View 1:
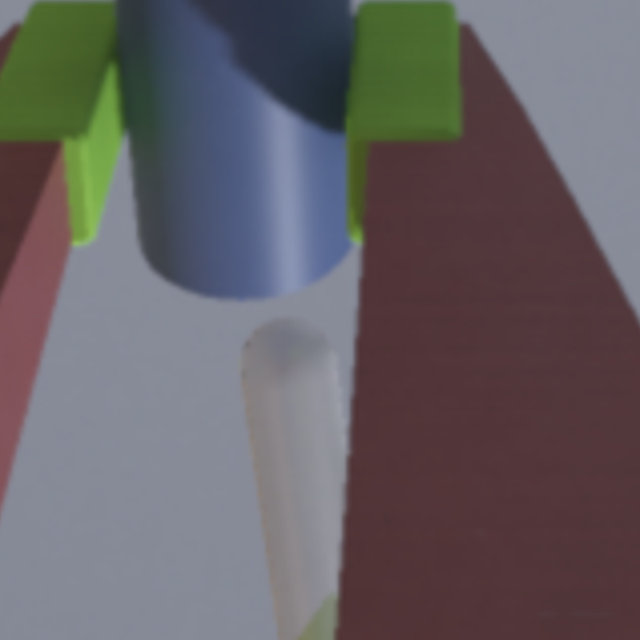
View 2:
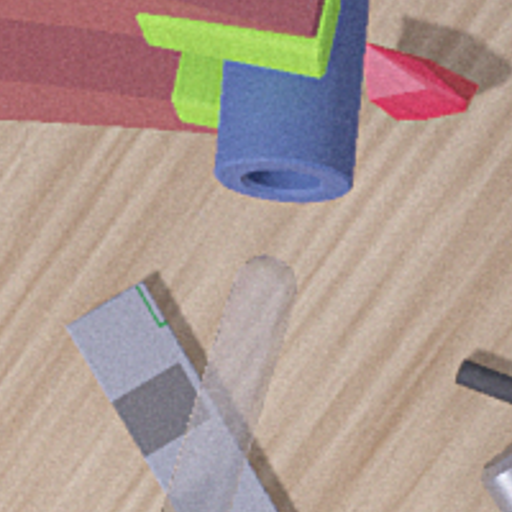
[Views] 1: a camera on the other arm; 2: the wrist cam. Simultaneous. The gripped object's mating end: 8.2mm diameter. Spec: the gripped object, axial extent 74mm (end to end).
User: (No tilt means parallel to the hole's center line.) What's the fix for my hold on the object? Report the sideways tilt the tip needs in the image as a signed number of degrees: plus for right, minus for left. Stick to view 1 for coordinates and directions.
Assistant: 4.1°
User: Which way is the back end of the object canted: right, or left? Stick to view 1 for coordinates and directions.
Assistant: It's canted right.
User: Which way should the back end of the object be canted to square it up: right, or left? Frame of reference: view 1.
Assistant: It should be canted left.
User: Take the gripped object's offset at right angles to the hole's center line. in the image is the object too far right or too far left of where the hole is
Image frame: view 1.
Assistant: too far right
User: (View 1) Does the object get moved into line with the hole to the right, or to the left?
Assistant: left
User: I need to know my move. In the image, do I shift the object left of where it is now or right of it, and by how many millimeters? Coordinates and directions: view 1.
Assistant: Left of it, 2.4 mm
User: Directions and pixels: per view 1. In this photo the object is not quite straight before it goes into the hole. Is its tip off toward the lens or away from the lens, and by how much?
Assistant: Away from the lens, 12.2°
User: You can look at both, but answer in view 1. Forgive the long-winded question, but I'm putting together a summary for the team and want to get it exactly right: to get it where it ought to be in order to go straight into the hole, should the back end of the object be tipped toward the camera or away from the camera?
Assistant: Away
